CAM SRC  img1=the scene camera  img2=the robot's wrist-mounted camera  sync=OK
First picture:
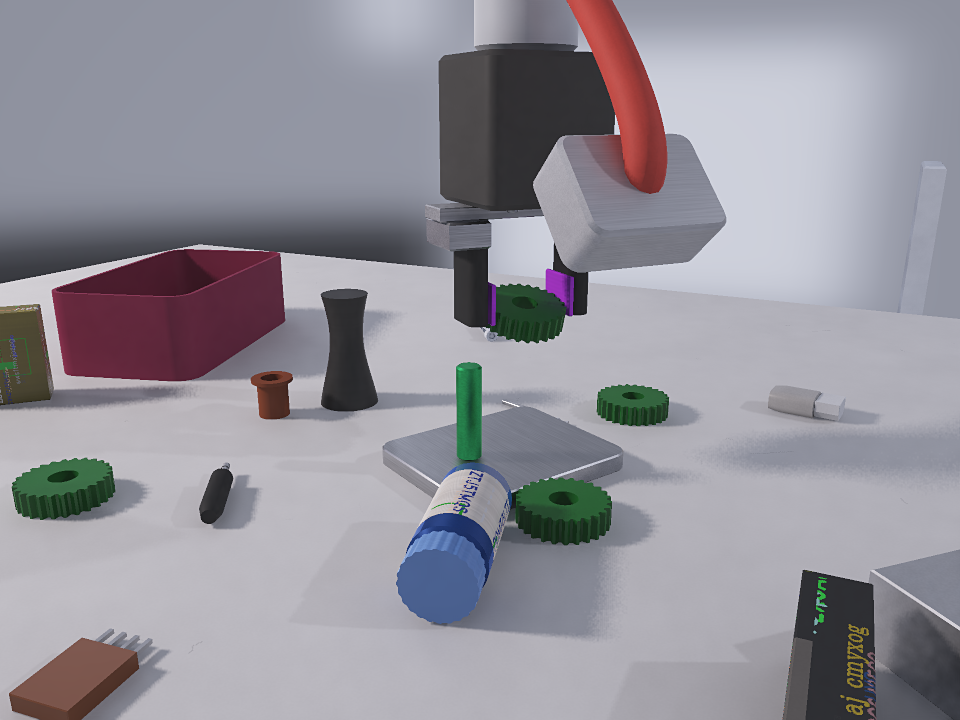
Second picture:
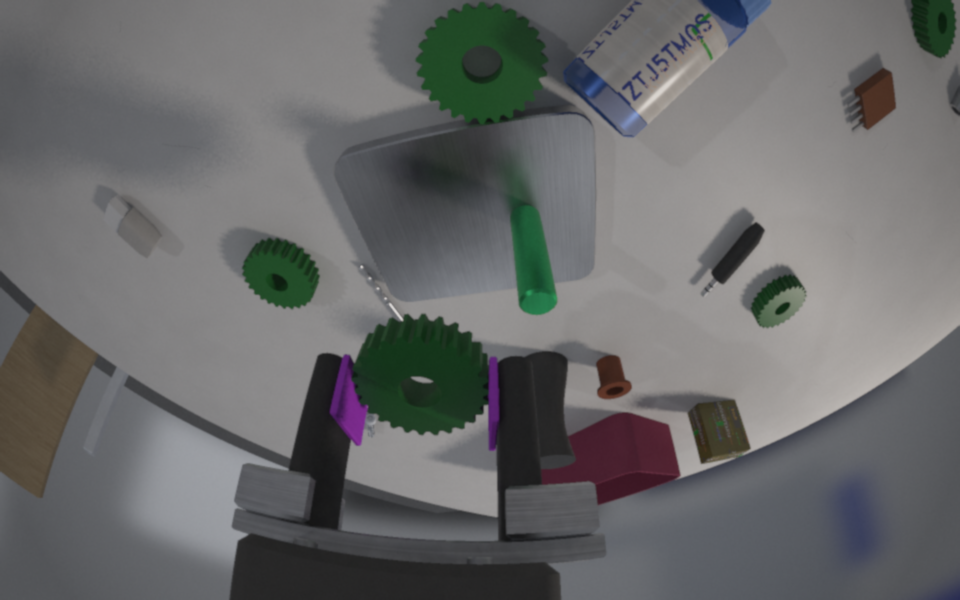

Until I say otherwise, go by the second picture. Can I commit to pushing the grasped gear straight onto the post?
Not yet. Tilt the grasped gear's rear end 15.9° away from the viewer, pivoting on its leading end. Move the grasped gear 34.1 mm to the right and 13.9 mm toward the viewer. Then guide it straight on.

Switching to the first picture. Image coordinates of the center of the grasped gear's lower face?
(521, 321)

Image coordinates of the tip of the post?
(468, 365)

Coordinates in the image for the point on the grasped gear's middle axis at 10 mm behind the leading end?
(524, 303)

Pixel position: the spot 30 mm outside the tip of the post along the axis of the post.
(468, 300)

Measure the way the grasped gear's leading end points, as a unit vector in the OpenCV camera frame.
[-0.12, 0.84, 0.52]

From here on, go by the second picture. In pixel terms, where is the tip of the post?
(538, 304)

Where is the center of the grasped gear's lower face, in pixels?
(424, 367)

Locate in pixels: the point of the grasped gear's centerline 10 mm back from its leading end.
(419, 391)

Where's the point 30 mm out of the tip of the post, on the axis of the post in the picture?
(550, 395)

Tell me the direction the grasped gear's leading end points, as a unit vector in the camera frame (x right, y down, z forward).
[0.01, -0.52, 0.85]

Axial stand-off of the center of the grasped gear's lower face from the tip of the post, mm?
13.2 mm

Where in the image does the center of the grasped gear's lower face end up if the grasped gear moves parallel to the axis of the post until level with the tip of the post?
(427, 333)

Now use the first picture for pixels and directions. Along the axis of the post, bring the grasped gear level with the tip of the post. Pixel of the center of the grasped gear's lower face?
(521, 348)

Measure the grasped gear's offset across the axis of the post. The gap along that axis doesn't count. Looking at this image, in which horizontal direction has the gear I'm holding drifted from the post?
To the right.
